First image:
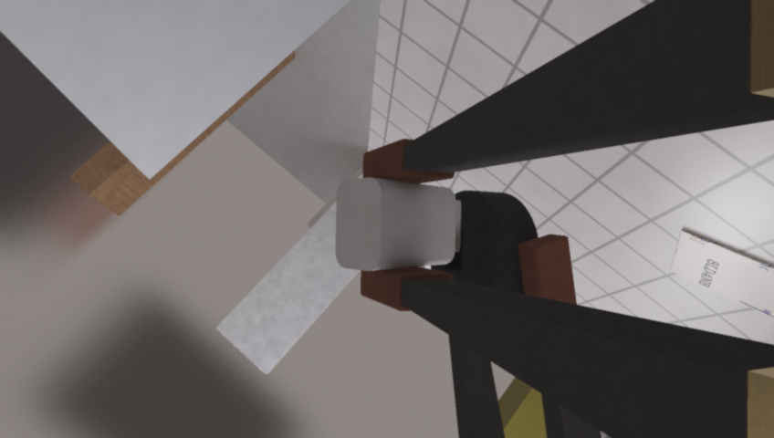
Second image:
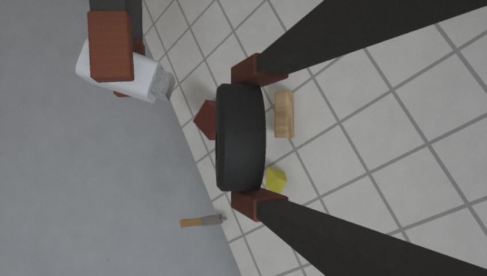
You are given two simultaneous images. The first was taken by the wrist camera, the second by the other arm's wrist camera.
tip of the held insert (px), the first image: x=447, y=225
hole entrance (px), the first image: x=453, y=249
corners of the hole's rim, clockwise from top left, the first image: x=446, y=226, x=463, y=228, x=461, y=273, x=443, y=268
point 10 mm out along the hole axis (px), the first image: x=428, y=249
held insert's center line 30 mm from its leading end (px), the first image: x=370, y=224
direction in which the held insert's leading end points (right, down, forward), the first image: [0.71, 0.02, 0.71]
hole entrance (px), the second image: x=216, y=146
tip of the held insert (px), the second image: x=170, y=88
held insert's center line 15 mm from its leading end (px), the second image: x=136, y=76
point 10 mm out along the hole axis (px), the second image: x=191, y=146
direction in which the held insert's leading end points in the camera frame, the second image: [0.94, 0.32, 0.11]
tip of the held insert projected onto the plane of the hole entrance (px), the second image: x=215, y=89
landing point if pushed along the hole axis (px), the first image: x=500, y=227

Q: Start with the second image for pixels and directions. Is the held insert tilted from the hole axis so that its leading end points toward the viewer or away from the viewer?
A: toward

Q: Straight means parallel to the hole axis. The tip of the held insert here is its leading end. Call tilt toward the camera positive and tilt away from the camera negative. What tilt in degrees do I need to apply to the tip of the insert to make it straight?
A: -1.9°

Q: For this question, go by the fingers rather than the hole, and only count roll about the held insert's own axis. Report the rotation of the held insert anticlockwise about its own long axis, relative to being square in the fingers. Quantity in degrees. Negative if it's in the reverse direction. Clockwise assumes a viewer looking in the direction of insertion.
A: 0.0

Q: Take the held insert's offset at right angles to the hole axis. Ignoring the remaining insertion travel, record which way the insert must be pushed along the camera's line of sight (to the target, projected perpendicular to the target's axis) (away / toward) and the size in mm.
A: Toward, 11.0 mm

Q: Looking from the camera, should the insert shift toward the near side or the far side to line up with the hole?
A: Near side

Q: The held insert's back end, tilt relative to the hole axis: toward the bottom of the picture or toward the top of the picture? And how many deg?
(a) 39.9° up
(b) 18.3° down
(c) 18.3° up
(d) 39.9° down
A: c

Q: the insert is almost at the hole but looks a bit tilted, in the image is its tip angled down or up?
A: its tip is angled down.

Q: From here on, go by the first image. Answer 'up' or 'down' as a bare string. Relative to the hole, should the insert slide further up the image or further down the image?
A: down

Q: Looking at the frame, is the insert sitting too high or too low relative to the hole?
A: Too high
